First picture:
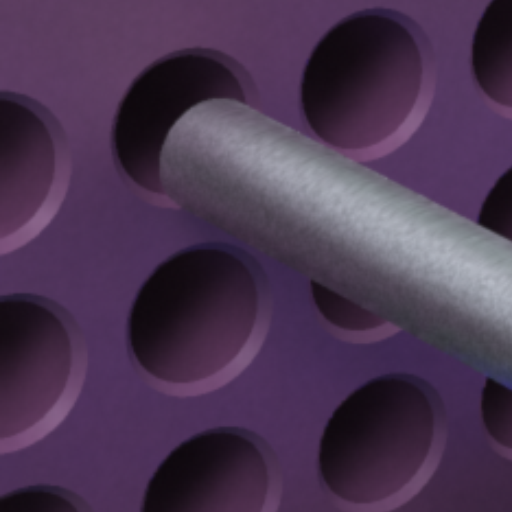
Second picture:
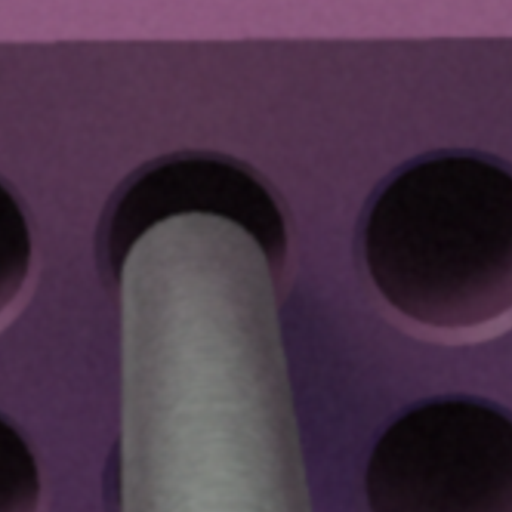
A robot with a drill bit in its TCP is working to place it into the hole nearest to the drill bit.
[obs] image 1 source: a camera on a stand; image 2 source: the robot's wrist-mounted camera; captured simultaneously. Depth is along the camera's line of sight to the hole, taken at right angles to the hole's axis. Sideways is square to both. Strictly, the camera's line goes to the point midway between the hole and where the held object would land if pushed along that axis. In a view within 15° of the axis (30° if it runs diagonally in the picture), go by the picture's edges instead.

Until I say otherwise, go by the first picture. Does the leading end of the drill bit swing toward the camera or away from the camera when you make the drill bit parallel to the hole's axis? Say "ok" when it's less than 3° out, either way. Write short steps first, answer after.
If it were straight, the drill bit would be seen about 35° from end-on
It's seen about 41° from end-on
Its back end leans 41 - 35 = 6° away from the camera, so its leading end points toward the camera
Answer: Away
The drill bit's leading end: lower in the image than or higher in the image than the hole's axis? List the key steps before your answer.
Leading end at [203, 150], hole at [187, 128]
Gap along the axis ≈ 2.1 mm
Pushed straight in, it lands at [188, 142]
Its miss has a component of 12.2 px down in the image
Scale that way ≈ 13.73 px/mm
Offset = 12.2 / 13.73 = 0.9 mm
Answer: Lower
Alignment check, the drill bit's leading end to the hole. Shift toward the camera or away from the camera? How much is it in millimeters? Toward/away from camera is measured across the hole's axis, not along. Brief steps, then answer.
The first picture: leading end at [203, 150], hole at [187, 128]
The second picture: leading end at [195, 278], hole at [196, 249]
Let g be the gap along the axis, d the offset away from the first picture's camera, and s the offset downward in the first picture
s ≈ 0.9 mm
In the first picture it looks 1.7 mm out along the axis: 0.57 g + 0.82 d = 1.7
In the second picture it looks 0.2 mm across the axis (right is positive): 0.88 d - 0.47 s = 0.2
Solving: g = 2.0 mm, d = 0.7 mm
Answer: Toward, 0.7 mm
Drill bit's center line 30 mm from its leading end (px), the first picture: [469, 292]
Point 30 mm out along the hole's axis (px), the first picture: [422, 255]
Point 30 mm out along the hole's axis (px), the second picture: [165, 443]
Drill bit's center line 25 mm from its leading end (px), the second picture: [212, 467]
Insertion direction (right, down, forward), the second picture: [0.01, -0.23, 0.97]
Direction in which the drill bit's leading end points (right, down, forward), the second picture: [-0.07, -0.28, 0.96]
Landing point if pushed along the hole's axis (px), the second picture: [197, 267]
